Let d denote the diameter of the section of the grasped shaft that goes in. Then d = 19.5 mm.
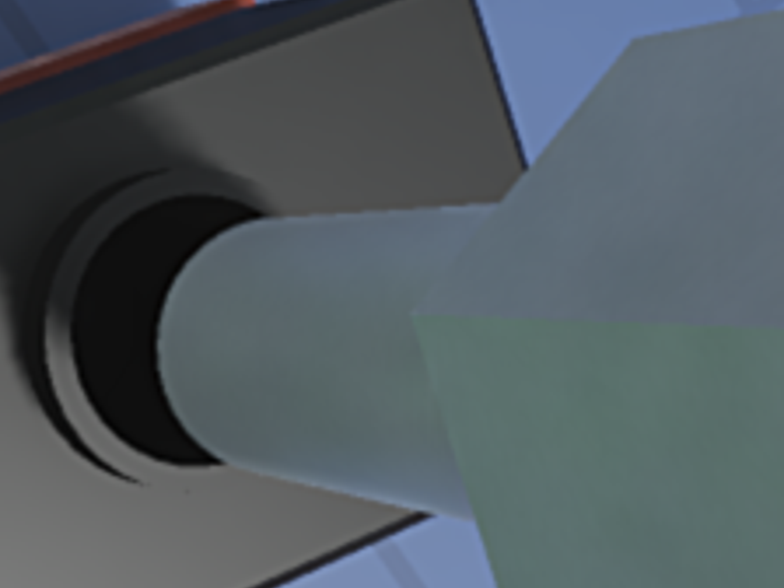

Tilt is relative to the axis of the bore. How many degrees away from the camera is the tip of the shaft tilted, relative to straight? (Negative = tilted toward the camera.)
4°

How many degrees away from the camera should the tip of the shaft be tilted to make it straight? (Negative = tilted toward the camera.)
-4°

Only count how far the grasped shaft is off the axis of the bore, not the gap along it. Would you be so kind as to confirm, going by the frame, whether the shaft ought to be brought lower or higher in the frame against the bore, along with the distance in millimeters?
Higher, 0.6 mm

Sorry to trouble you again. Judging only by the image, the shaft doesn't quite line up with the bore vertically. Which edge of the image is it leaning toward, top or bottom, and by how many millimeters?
Bottom, 0.6 mm

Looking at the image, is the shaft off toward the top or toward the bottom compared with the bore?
It's off toward the bottom of the image.

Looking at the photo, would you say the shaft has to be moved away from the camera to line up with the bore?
No
